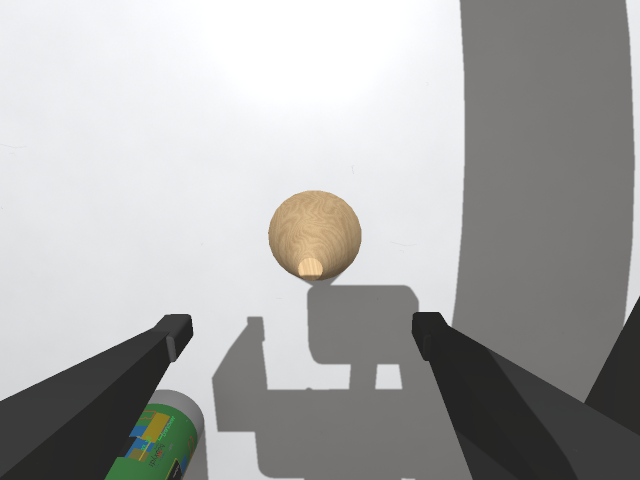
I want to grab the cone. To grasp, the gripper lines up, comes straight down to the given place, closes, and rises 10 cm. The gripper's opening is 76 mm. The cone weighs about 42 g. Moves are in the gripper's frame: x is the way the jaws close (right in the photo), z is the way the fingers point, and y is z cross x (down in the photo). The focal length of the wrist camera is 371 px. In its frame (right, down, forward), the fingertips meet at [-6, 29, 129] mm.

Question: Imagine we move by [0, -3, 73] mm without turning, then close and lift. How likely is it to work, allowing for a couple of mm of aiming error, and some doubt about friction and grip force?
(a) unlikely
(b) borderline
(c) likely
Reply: c
